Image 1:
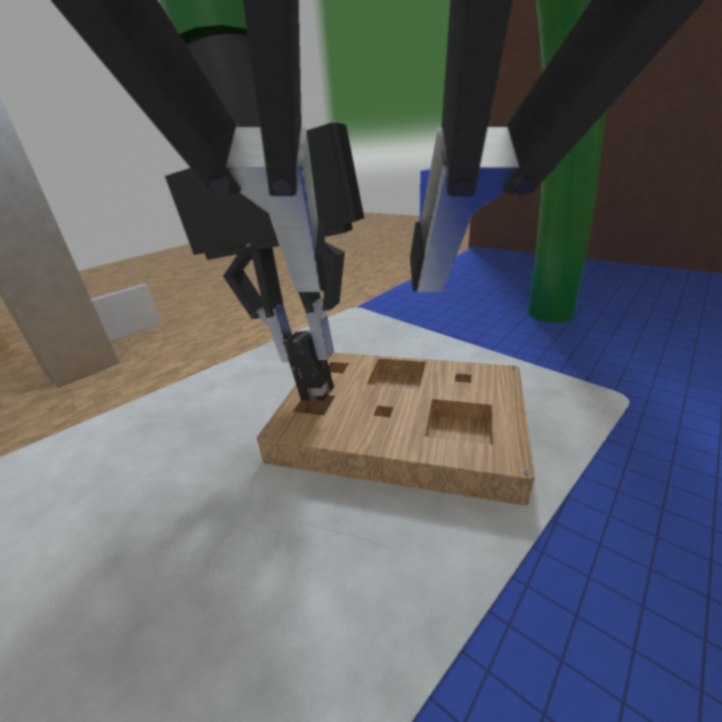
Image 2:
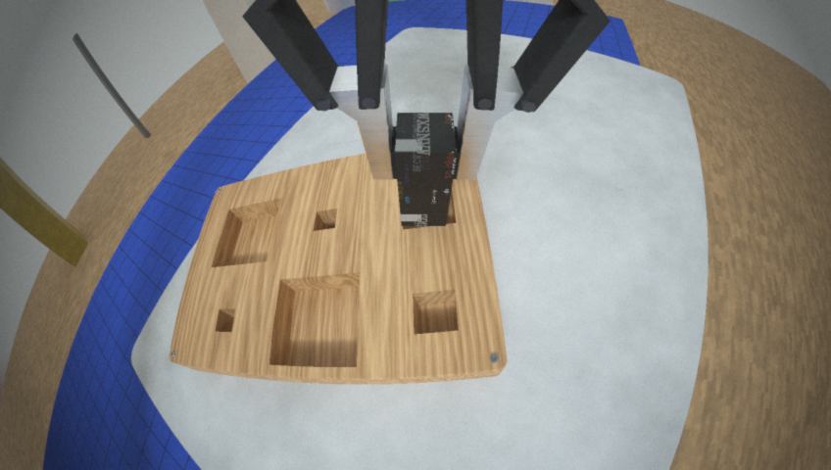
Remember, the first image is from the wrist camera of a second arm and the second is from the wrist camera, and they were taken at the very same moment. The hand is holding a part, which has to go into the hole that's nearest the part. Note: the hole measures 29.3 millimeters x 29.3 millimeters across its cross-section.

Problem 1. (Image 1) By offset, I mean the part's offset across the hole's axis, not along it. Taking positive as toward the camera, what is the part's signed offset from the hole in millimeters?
-4.8 mm
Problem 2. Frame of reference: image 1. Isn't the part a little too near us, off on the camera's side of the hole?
No
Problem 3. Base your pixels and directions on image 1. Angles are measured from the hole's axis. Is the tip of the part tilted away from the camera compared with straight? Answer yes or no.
no
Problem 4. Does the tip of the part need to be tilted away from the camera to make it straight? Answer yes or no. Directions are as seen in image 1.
yes
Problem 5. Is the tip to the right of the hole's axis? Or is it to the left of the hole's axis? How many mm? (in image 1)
4.4 mm right
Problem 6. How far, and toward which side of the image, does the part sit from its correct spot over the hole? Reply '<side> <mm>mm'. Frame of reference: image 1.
right 4.4mm
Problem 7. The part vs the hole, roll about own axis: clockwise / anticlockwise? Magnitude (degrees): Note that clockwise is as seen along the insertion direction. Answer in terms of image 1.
3° clockwise
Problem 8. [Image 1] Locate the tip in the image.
[318, 394]
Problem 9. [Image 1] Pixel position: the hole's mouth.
[314, 403]
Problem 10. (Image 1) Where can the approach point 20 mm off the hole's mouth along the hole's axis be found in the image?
[311, 384]
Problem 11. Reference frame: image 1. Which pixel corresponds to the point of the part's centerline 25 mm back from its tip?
[310, 368]
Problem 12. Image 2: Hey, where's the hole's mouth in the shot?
[427, 204]
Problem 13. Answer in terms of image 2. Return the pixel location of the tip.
[423, 207]
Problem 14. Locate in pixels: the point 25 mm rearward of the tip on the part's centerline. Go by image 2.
[424, 178]
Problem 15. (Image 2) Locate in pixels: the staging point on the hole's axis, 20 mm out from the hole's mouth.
[422, 181]
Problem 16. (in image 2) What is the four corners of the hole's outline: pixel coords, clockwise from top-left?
[402, 189], [450, 182], [456, 222], [402, 229]
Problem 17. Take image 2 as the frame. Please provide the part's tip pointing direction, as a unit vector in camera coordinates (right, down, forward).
[0.00, 0.46, 0.89]
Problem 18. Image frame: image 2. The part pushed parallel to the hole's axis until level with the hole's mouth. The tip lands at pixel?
[425, 214]
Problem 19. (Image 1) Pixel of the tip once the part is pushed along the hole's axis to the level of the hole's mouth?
[318, 399]
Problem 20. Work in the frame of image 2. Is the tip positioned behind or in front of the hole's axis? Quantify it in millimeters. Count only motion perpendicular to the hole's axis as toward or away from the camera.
5.9 mm in front
